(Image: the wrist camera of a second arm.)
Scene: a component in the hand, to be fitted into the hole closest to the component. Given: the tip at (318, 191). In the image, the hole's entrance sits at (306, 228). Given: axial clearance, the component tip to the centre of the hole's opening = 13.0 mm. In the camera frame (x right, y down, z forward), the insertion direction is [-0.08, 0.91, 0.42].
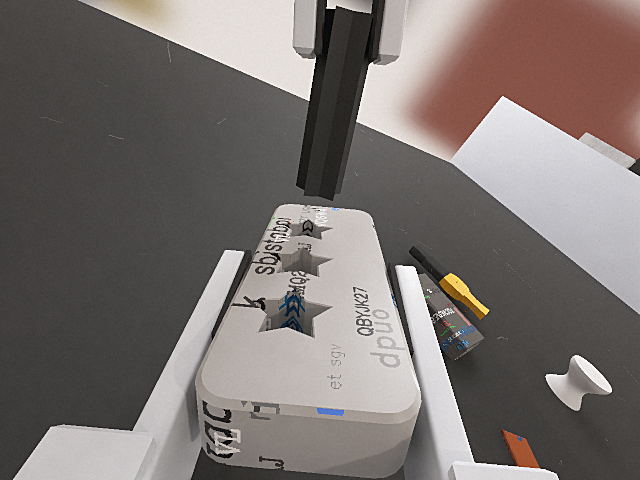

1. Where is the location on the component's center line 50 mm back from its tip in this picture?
(347, 39)

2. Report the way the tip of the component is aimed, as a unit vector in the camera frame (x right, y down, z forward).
[-0.18, 0.88, 0.45]

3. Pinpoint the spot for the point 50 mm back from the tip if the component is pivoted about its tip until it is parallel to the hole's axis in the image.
(330, 38)

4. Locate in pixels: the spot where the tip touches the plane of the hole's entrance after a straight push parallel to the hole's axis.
(315, 223)

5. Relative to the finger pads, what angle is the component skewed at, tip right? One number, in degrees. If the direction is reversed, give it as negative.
-6.0

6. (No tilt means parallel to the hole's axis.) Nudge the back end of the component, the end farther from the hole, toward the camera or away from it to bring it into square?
Away from it

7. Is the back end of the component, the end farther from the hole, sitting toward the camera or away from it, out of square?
Toward the camera

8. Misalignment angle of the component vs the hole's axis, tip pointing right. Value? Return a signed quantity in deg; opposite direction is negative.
-5.9

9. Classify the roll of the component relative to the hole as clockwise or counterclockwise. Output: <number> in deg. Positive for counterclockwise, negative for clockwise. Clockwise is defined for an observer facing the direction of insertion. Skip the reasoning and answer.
3.1

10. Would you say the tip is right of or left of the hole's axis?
Right

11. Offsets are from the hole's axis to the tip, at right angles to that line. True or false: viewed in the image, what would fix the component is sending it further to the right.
False

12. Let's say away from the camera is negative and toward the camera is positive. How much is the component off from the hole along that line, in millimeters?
-6 mm

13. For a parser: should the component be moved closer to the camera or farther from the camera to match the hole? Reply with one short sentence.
It should be moved closer to the camera.

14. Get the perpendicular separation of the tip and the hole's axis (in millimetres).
7 mm
